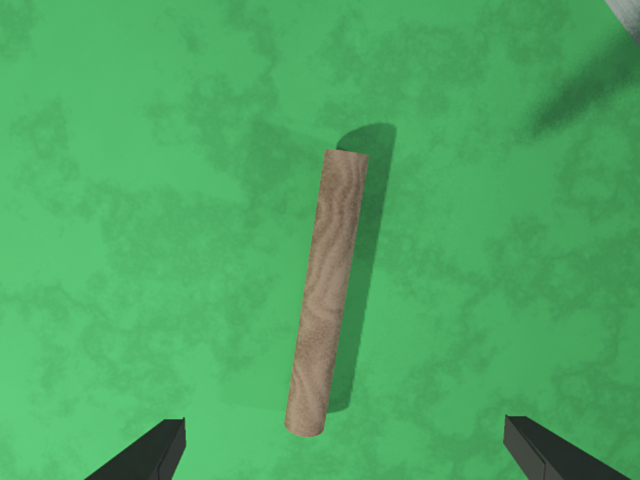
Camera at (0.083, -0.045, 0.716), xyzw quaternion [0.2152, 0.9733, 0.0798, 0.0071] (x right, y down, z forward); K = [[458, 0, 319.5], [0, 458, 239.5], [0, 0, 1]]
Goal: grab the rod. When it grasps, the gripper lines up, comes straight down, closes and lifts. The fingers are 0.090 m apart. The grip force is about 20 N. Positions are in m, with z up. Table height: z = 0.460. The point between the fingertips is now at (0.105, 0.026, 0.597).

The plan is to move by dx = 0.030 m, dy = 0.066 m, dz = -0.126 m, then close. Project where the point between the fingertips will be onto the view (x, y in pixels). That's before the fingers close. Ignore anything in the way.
(329, 421)

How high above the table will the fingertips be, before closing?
0.011 m

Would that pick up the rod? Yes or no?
Yes

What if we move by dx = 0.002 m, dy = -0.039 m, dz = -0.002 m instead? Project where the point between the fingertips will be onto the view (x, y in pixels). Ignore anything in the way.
(278, 310)

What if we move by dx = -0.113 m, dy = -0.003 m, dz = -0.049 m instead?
(606, 230)

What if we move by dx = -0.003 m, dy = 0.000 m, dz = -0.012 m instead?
(351, 404)
